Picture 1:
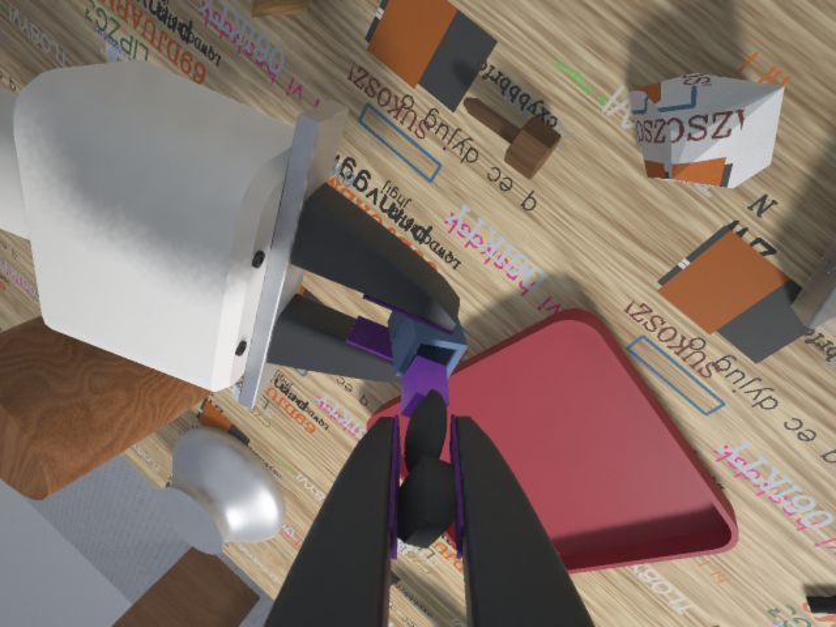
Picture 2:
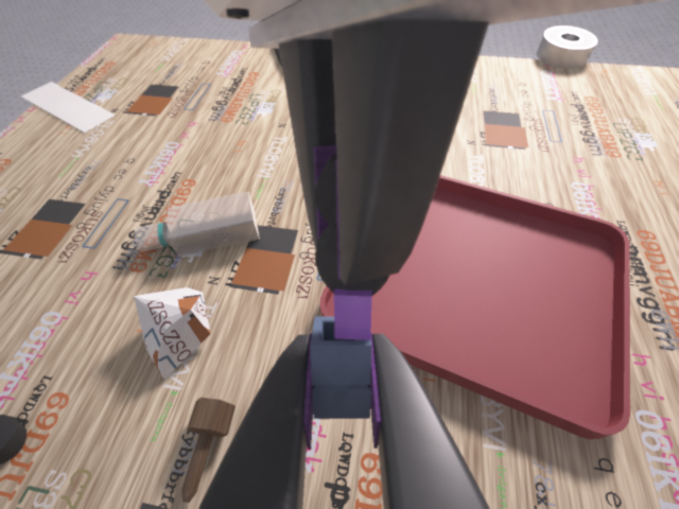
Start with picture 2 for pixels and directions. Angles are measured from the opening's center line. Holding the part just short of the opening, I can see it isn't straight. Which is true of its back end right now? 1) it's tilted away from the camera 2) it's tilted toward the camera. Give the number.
2

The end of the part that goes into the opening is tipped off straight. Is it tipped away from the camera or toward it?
away

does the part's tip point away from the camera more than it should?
yes

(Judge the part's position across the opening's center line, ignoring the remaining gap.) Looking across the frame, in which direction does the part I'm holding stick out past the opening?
To the right.

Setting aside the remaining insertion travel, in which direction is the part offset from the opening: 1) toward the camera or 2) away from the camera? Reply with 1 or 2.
1

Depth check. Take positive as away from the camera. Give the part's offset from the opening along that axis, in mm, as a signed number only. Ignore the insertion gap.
-1.1

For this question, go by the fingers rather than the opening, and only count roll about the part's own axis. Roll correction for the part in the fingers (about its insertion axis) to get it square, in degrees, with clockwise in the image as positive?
-28°

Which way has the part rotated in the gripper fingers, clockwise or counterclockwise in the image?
Clockwise

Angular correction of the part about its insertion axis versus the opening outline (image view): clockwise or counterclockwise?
counterclockwise

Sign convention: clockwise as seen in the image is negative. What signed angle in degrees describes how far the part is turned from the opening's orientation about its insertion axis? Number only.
-5
